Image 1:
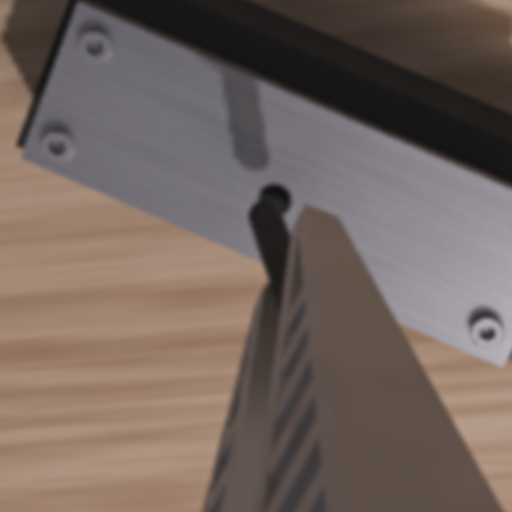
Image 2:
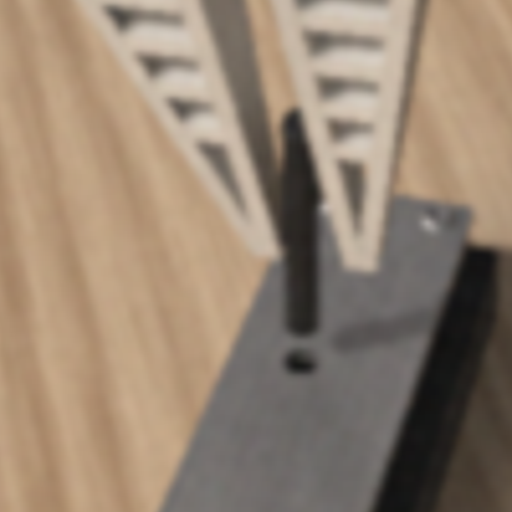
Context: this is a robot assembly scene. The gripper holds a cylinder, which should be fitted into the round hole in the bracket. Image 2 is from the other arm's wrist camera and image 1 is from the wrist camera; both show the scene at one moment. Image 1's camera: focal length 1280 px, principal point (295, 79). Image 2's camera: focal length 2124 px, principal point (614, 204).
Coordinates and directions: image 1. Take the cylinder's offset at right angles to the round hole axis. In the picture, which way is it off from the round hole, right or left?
left
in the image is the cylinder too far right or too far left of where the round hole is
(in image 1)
too far left
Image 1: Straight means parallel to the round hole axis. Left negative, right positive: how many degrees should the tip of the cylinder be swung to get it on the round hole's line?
15°
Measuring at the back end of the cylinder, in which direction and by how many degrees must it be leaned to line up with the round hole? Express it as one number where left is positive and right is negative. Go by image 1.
+15°
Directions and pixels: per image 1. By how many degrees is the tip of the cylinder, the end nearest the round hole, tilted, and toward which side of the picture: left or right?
15° to the left
